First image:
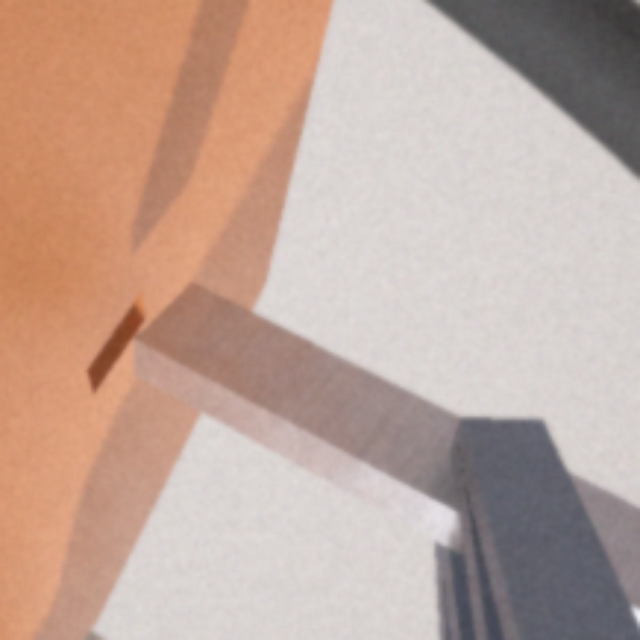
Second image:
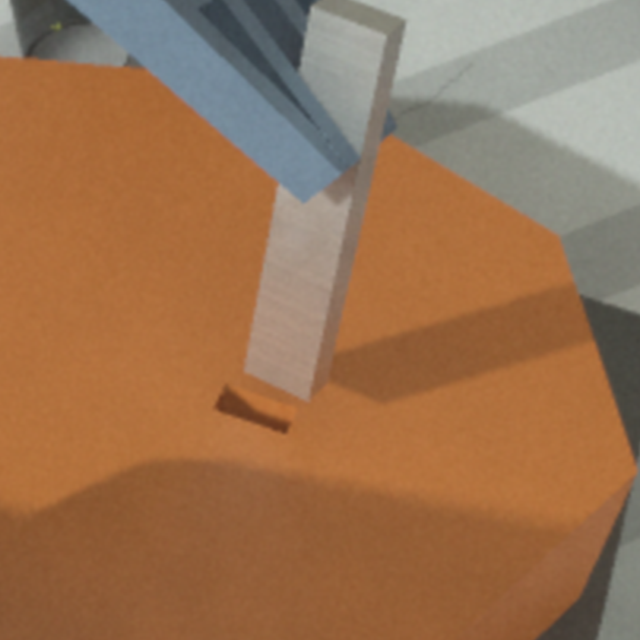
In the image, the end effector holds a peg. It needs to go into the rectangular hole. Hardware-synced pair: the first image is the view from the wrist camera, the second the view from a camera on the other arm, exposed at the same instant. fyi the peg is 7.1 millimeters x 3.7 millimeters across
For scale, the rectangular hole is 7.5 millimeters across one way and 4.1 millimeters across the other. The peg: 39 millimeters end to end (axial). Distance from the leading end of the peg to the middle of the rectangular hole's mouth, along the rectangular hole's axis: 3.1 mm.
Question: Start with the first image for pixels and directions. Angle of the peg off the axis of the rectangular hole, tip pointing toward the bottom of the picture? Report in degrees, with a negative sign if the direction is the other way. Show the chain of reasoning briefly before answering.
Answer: Tip at (162, 327)
30 mm back along its center line: (548, 530)
If it were straight, that would be at (554, 520)
The difference has a component of 12.0 px toward the bottom of the picture
At about 15.54 px/mm, that's 12.0 / 15.54 = 0.8 mm
Its tail end leans asin(0.8 / 30) = 2° that way, so its tip points toward the top of the picture
So: -2
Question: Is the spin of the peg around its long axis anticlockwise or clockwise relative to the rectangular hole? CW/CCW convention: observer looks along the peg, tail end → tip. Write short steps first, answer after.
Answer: Across its tip, its midline runs from (133, 357) to (190, 299)
Matched to the rectangular hole, that would run from (134, 364) to (190, 291)
So it's rolled about 15° clockwise
So: Clockwise
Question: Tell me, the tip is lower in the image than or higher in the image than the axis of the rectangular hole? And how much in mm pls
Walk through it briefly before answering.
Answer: Tip at (162, 327), rectangular hole at (117, 343)
Gap along the axis ≈ 3.1 mm
Pushed straight in, it lands at (127, 309)
Its miss has a component of 34.4 px toward the top of the picture
Scale that way ≈ 13.62 px/mm
Offset = 34.4 / 13.62 = 2.5 mm
So: Higher, 2.5 mm
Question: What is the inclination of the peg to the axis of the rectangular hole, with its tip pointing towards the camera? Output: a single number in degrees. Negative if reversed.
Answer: -5
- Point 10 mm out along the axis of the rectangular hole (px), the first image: (235, 402)
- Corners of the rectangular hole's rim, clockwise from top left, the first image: (141, 291), (146, 318), (93, 395), (86, 370)
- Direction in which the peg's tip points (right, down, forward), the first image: [-0.83, -0.42, 0.38]
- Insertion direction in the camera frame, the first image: [-0.86, -0.41, 0.29]
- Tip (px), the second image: (285, 377)
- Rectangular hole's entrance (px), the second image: (255, 408)
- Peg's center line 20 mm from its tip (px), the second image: (321, 201)
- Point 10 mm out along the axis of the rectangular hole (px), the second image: (275, 331)
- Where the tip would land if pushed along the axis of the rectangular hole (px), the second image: (279, 400)
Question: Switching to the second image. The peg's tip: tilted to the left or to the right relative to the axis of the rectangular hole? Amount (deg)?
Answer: Right, 3°
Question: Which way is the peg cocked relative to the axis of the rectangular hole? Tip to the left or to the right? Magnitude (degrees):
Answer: Right, 3°
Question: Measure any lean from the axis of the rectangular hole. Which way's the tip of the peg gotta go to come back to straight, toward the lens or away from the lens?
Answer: Away
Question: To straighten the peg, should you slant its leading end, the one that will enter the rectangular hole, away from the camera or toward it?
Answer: away
